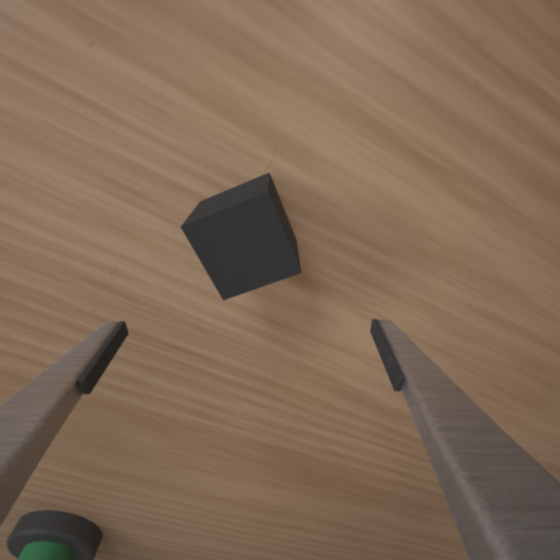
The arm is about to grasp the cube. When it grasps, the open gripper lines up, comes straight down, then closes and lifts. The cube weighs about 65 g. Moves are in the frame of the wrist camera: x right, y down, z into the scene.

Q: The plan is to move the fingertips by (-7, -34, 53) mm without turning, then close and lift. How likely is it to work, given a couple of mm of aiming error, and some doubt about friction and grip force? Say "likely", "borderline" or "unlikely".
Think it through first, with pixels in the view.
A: Open fingertips: (163, 244) and (327, 243)
Their height above the table: 24 mm
Way in: clear.
The fingers overlap it by 17 mm from their tips.
Width at the pads: 45 mm
Once gripped, the pads press on it about 20° from head-on.
Weight: about 65 g
Center of mass: (247, 234), 4 mm horizontally from the middle of where it's gripped
The pads can hold that.
Answer: likely

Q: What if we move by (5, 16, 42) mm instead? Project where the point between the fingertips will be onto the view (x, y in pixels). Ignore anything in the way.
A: (268, 345)

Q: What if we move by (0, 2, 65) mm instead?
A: (260, 313)

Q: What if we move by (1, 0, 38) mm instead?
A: (259, 313)

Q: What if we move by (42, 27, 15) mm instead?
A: (360, 389)

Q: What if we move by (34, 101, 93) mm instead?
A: (317, 463)

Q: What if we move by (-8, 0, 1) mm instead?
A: (226, 325)

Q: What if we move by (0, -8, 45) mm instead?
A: (258, 295)

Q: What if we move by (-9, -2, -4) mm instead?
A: (221, 321)
